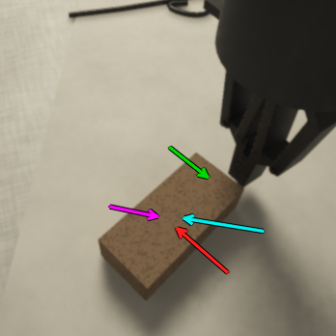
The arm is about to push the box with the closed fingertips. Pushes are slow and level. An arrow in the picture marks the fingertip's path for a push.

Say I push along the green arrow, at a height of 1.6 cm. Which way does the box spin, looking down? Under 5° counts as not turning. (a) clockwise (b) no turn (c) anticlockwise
a
